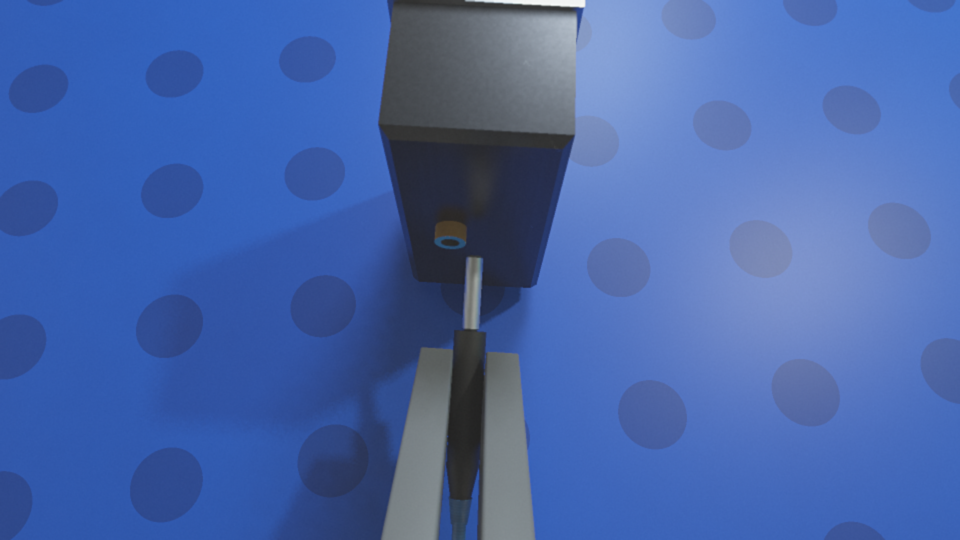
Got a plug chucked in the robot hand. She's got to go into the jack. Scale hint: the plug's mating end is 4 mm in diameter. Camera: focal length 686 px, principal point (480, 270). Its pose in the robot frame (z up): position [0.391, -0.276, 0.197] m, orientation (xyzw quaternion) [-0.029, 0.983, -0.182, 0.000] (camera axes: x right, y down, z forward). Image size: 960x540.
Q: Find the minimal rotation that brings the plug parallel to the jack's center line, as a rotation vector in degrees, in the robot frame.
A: [17, 0, 0]
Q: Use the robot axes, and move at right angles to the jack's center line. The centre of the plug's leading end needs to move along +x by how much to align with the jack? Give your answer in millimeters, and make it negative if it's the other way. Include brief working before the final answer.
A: Move right ≈ -6.1 mm, along [-1.00, 0.00, -0.04]
Move farther from the camera ≈ -3.3 mm, along [0.04, 0.00, -1.00]
x: -6.1 × -1.0 + -3.3 × 0.04 = 6.0 mm
So: 6.0
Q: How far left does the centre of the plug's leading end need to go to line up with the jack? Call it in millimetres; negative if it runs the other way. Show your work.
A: Tip at (474, 255), jack at (450, 242)
Gap along the axis ≈ 1.6 mm
Pushed straight in, it lands at (475, 249)
Its miss has a component of 25.5 px right
Scale that way ≈ 4.2 px/mm
Offset = 25.5 / 4.2 = 6.1 mm
So: 6.1
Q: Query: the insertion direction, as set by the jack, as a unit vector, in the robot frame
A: [0.00, -1.00, 0.00]
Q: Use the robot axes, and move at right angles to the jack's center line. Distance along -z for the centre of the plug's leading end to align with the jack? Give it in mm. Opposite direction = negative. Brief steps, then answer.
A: Move right ≈ -6.1 mm, along [-1.00, 0.00, -0.04]
Move farther from the camera ≈ -3.3 mm, along [0.04, 0.00, -1.00]
z: -6.1 × -0.04 + -3.3 × -1.0 = 3.5 mm
So: -3.5
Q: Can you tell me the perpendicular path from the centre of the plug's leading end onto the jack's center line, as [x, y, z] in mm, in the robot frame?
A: [5.9, 0.0, 3.6]
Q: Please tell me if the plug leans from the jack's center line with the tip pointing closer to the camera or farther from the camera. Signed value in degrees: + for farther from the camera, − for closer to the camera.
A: -17
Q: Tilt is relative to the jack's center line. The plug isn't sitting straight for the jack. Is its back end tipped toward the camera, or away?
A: Away
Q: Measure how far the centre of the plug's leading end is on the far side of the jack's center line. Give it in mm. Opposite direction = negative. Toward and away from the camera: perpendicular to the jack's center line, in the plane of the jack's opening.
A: 3.3
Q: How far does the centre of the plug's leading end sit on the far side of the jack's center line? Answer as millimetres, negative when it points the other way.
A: 3.3
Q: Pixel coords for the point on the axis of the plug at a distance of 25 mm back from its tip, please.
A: (468, 360)
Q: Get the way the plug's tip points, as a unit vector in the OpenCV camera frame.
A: [0.06, -1.00, 0.07]
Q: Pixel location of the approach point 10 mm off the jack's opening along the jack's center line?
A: (446, 282)
